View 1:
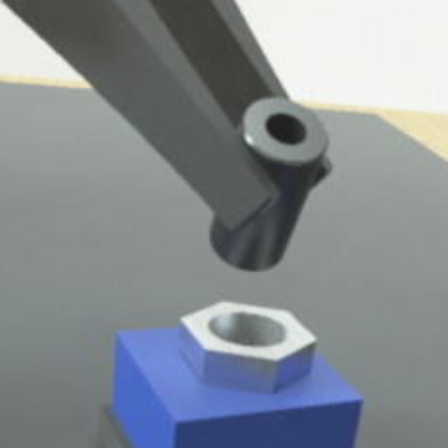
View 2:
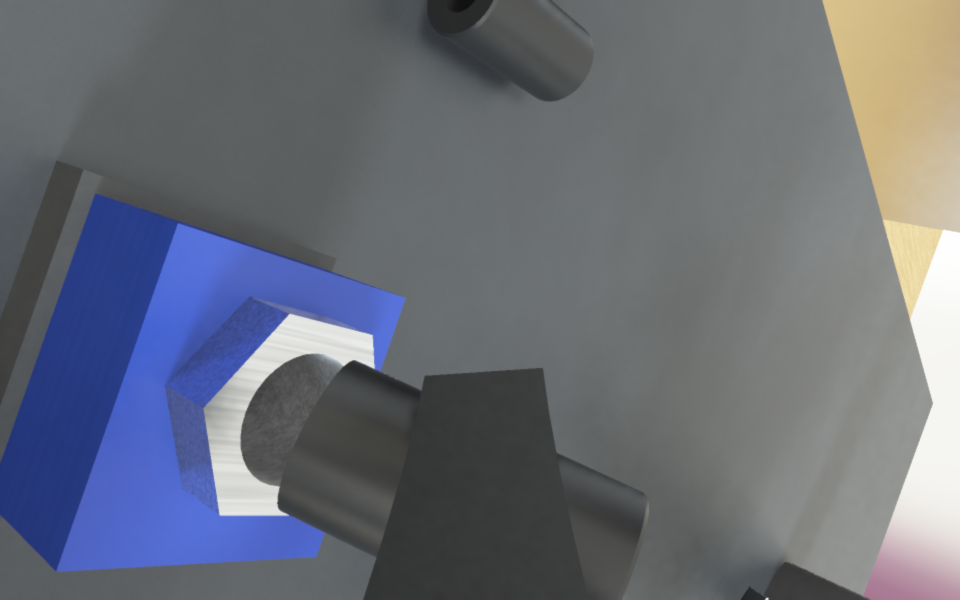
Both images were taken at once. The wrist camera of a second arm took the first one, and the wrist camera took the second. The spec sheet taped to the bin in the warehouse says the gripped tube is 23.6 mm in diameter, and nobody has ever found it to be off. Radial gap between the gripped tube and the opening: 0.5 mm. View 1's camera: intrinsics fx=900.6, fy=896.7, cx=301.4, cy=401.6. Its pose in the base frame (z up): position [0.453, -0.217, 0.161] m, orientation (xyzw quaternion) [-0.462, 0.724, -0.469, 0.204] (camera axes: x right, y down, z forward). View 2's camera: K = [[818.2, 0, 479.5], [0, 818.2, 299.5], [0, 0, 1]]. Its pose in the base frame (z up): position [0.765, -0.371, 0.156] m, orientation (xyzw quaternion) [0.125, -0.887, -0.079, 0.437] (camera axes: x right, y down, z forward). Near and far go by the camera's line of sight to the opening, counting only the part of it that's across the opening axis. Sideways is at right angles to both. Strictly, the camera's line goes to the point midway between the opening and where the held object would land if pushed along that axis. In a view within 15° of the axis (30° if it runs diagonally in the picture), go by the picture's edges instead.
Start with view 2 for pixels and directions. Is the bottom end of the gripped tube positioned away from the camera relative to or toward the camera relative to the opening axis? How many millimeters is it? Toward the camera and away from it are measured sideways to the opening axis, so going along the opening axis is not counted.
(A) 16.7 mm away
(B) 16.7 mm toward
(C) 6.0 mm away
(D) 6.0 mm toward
B
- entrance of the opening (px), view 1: [248, 329]
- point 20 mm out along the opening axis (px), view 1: [256, 266]
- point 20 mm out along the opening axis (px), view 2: [377, 462]
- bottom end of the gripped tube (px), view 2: [320, 434]
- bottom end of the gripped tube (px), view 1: [247, 240]
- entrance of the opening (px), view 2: [300, 420]
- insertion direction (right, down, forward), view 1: [-0.14, 0.87, 0.48]
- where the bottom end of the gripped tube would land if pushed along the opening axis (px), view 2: [233, 387]
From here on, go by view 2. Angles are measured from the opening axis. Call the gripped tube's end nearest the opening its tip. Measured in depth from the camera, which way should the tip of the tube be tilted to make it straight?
Away from the camera
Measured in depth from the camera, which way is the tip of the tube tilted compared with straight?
Toward the camera
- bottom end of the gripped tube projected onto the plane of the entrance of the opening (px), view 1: [240, 306]
